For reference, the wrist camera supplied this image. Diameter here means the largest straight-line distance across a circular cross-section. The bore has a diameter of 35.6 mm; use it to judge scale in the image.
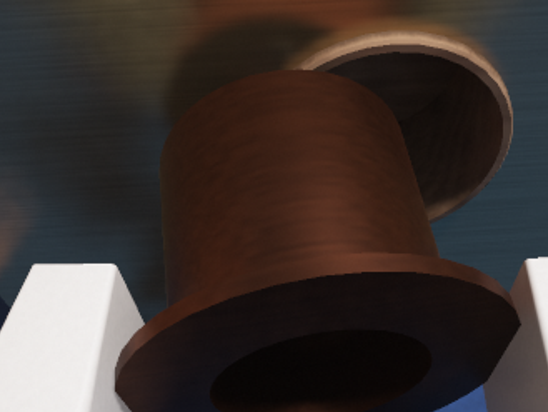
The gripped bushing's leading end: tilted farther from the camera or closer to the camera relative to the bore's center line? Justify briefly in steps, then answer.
If it were straight, the gripped bushing would be seen about 46° from end-on
It's seen about 48° from end-on
Its tail end leans 48 - 46 = 2° farther from the camera, so its leading end points closer to the camera
=> closer
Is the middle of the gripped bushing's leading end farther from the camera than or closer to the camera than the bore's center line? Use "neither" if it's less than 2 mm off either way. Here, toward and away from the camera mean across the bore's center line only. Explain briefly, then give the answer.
Leading end at (283, 172), bore at (381, 158)
Gap along the axis ≈ 2.9 mm
Pushed straight in, it lands at (282, 158)
Its miss has a component of 12.4 px closer to the camera
Scale that way ≈ 4.97 px/mm
Offset = 12.4 / 4.97 = 2.5 mm
=> closer
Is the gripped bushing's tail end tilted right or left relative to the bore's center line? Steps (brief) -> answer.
Leading end at (283, 172)
30 mm back along its center line: (317, 357)
If it were straight, that would be at (293, 356)
The difference has a component of 22.4 px right
At about 8.17 px/mm, that's 22.4 / 8.17 = 2.7 mm
Its tail end leans asin(2.7 / 30) = 5° that way, so its leading end points left
=> right
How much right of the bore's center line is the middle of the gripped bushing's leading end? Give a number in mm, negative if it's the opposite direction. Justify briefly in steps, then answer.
Leading end at (283, 172), bore at (381, 158)
Gap along the axis ≈ 2.9 mm
Pushed straight in, it lands at (282, 158)
Its miss has a component of 98.3 px left
Scale that way ≈ 6.75 px/mm
Offset = 98.3 / 6.75 = 14.6 mm
=> -14.6
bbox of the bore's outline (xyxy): [263, 52, 502, 233]
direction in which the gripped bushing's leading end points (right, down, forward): [-0.16, -0.87, 0.46]
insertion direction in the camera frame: [-0.06, -0.87, 0.49]
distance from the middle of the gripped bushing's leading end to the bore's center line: 14.8 mm
